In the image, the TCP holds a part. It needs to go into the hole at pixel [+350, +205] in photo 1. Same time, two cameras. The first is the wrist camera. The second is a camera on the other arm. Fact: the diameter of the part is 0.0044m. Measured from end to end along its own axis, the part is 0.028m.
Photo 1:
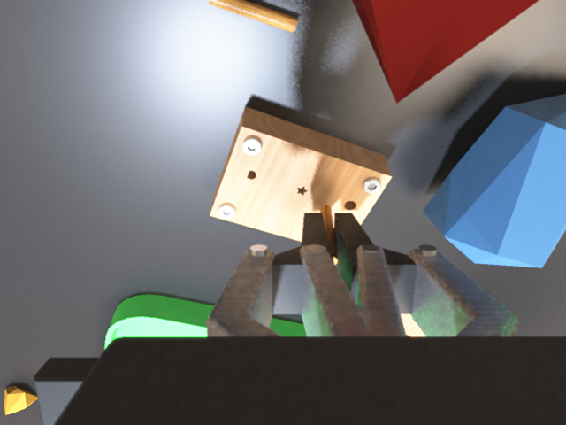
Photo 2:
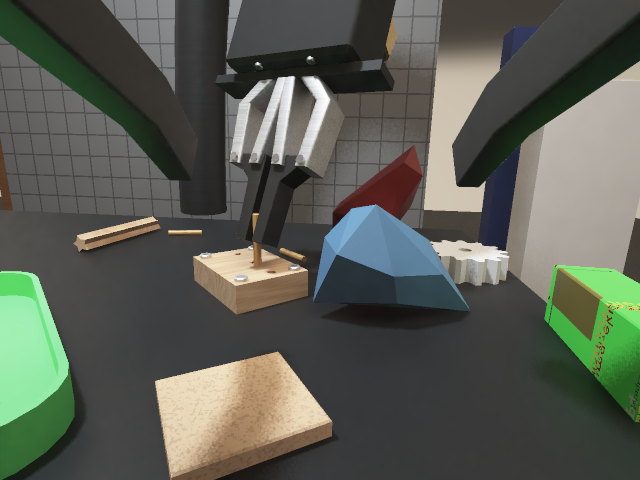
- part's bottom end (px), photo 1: (325, 209)
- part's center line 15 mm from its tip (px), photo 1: (328, 236)
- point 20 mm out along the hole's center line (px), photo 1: (356, 241)
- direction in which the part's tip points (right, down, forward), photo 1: [0.00, -0.64, 0.77]
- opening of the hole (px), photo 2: (271, 271)
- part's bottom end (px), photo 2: (257, 264)
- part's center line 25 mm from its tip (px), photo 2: (256, 218)
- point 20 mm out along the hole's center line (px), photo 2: (271, 235)
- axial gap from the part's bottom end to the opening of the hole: 2.4 mm
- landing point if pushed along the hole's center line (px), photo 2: (257, 268)
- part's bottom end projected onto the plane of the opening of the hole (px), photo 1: (325, 205)
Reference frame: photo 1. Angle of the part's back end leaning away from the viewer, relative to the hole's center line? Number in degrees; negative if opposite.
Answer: 0
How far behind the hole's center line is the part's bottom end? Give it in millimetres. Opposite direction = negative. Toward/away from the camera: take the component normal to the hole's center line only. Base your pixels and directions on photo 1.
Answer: -1.8
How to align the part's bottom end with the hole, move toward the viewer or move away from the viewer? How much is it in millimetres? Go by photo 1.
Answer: away, 1.8 mm
